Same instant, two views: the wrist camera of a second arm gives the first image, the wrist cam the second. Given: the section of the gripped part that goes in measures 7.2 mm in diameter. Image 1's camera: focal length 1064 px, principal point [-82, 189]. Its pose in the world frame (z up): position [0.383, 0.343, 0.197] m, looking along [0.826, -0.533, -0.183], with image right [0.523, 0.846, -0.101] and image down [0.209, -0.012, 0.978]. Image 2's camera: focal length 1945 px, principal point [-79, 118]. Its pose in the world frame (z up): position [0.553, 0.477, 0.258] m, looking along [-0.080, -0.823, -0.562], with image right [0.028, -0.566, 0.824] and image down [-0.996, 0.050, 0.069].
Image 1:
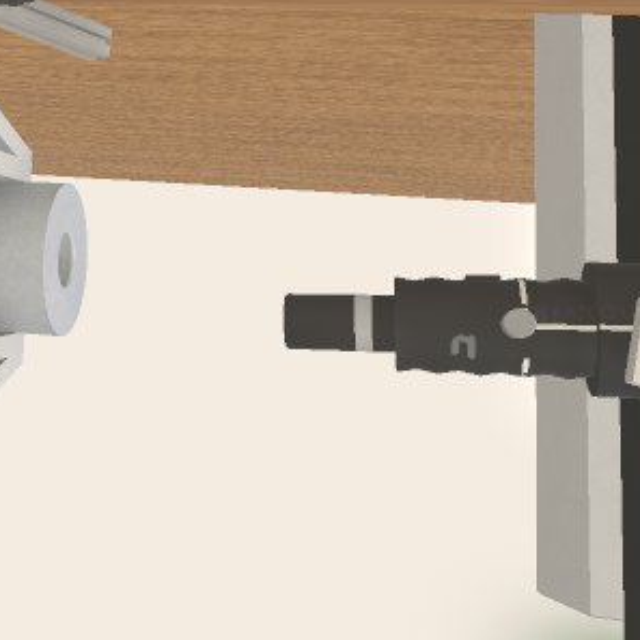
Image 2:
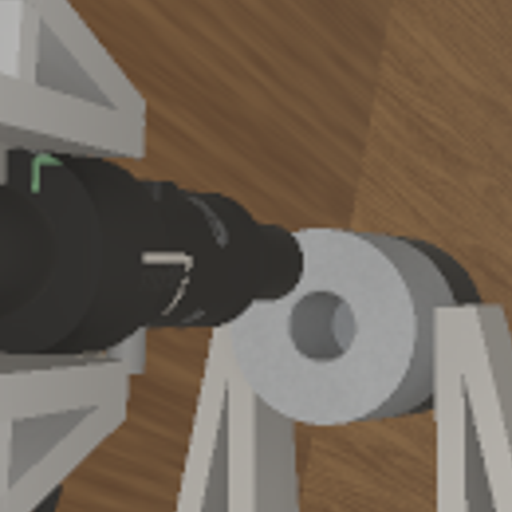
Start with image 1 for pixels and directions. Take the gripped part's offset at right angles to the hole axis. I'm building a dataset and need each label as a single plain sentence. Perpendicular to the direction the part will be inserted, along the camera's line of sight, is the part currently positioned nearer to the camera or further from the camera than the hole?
It is positioned further from the camera.
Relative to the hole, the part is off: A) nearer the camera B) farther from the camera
B
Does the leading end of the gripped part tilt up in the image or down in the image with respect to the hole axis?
Down
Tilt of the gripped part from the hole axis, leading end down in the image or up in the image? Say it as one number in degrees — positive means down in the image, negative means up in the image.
3
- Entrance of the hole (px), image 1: [66, 259]
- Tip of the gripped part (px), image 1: [286, 321]
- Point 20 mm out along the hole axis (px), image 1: [216, 267]
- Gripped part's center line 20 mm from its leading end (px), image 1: [457, 325]
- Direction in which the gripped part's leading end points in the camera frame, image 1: [-0.91, 0.02, 0.42]
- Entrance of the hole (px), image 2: [320, 326]
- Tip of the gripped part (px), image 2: [269, 262]
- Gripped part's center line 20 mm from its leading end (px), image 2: [165, 258]
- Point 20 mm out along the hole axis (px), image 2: [243, 326]
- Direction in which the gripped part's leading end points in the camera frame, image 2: [0.59, 0.08, 0.80]
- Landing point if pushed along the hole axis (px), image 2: [377, 268]
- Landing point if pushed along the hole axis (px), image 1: [76, 306]
